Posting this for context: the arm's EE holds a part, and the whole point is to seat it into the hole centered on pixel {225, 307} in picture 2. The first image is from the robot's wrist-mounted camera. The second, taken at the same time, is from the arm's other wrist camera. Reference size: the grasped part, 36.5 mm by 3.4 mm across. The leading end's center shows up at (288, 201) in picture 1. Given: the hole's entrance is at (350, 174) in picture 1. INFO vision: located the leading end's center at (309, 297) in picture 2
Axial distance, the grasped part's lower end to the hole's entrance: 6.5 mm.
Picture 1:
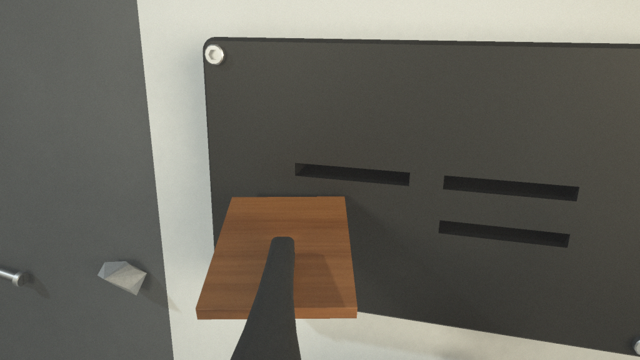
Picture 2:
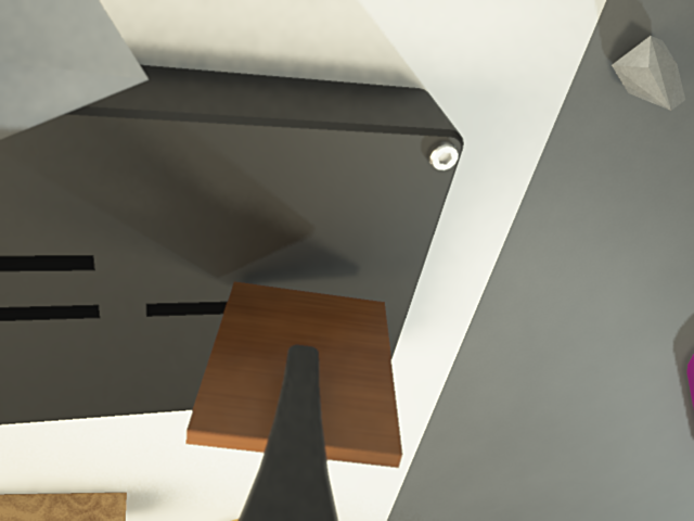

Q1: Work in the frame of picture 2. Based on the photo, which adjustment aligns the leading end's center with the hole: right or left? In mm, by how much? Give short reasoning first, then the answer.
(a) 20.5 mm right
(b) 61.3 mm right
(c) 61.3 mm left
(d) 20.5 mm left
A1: Leading end at (309, 297), hole at (225, 307)
Gap along the axis ≈ 6.5 mm
Pushed straight in, it lands at (304, 279)
Its miss has a component of 83.1 px right
Scale that way ≈ 4.05 px/mm
Offset = 83.1 / 4.05 = 20.5 mm
Answer: d
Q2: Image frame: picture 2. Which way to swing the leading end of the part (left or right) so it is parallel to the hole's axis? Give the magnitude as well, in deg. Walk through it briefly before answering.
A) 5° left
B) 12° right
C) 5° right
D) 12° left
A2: Leading end at (309, 297)
10 mm back along its center line: (307, 320)
If it were straight, that would be at (317, 327)
The difference has a component of 8.9 px left
At about 4.39 px/mm, that's 8.9 / 4.39 = 2.0 mm
Its back end leans asin(2.0 / 10) = 12° that way, so its leading end points right
Answer: D
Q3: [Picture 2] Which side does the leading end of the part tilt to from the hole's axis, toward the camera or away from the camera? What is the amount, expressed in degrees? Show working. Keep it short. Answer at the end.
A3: If it were straight, the part would be seen about 45° from end-on
It's seen about 31° from end-on
Its back end leans 45 - 31 = 14° toward the camera, so its leading end points away from the camera
Answer: Away, 14°
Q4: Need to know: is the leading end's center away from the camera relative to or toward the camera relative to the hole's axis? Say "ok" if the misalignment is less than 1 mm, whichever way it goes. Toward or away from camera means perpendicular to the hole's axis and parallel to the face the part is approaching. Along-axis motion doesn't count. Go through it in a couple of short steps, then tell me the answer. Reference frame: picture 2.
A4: Picture 2: leading end at (309, 297), hole at (225, 307)
Picture 1: leading end at (288, 201), hole at (350, 174)
Let g be the gap along the axis, d the offset away from picture 2's camera, and s the offset to the right in picture 2
s ≈ 20.5 mm
In picture 2 it looks -0.1 mm out along the axis: 0.7 g + 0.71 d - 0.07 s = -0.1
In picture 1 it looks 18.3 mm out along the axis: 0.33 g - 0.7 d + 0.63 s = 18.3
Solving: g = 6.6 mm, d = -4.6 mm
Answer: Toward
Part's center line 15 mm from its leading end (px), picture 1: (285, 227)
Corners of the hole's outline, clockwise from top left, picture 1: (294, 162), (410, 172), (408, 186), (294, 175)
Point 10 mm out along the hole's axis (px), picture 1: (344, 183)
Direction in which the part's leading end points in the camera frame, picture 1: [-0.01, -0.46, 0.89]
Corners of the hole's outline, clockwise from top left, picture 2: (145, 303), (300, 299), (298, 312), (146, 316)
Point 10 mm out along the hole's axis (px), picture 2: (228, 337)
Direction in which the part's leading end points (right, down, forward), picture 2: [-0.01, -0.46, 0.89]
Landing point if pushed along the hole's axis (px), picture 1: (294, 194)
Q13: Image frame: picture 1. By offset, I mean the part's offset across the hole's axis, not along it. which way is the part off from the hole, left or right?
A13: left
